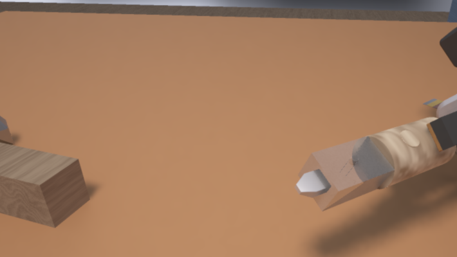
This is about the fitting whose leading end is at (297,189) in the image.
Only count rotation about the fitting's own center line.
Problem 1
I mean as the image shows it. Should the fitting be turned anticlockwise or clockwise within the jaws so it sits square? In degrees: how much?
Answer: clockwise, 19°

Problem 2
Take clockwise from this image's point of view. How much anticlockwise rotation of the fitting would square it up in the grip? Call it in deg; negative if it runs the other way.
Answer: -19

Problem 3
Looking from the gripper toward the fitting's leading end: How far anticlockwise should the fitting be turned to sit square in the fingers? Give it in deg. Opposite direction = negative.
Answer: 19

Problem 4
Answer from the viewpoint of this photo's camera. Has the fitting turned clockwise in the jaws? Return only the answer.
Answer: no
